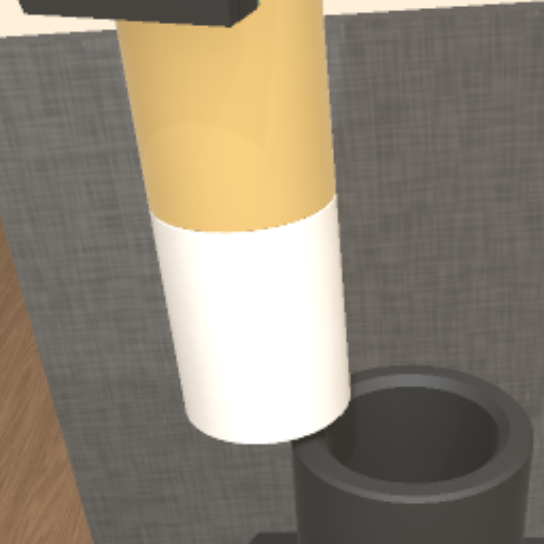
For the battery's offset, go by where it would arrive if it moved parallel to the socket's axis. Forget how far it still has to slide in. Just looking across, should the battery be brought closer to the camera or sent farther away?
closer
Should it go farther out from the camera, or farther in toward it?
Farther in toward the camera, 3.2 mm.
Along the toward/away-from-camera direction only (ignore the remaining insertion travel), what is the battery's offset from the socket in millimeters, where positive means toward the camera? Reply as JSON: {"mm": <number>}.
{"mm": -3.2}
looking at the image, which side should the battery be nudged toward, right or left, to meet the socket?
right
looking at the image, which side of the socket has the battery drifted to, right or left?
left
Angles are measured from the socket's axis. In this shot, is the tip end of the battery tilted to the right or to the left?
It's tilted to the right.
